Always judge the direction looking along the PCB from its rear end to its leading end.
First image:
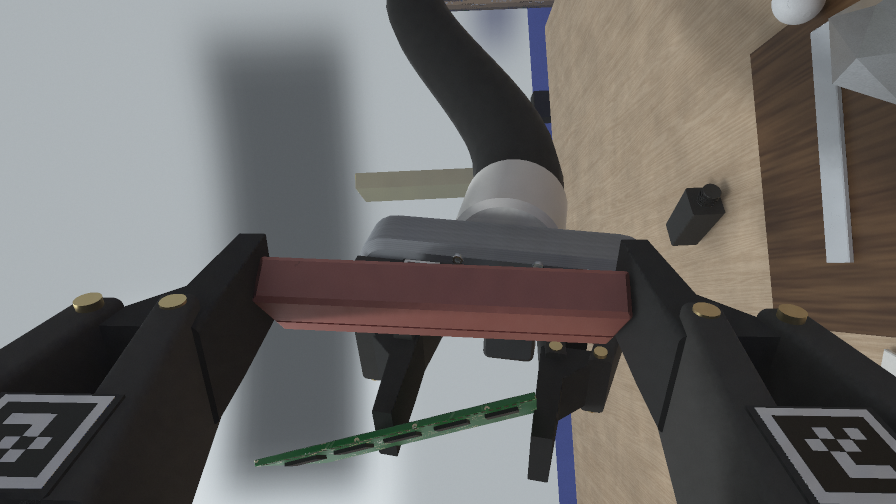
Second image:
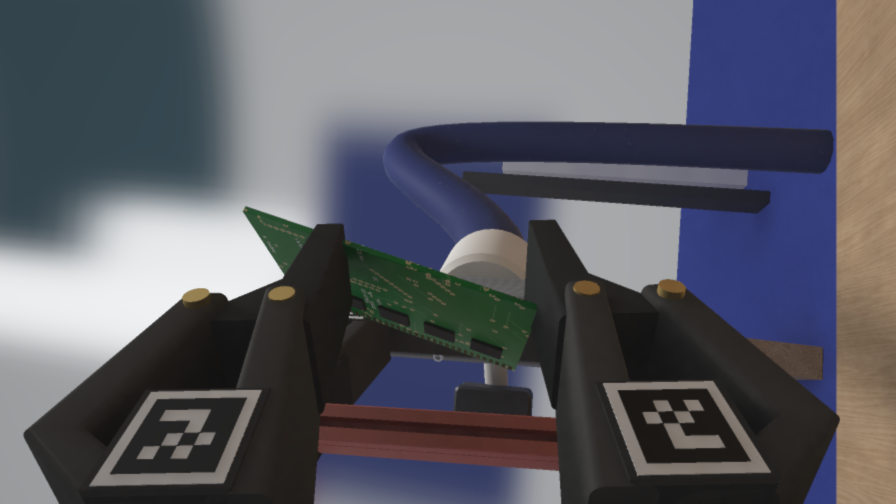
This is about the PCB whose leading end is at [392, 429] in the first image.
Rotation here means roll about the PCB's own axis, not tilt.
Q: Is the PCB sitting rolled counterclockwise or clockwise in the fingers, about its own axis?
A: Clockwise
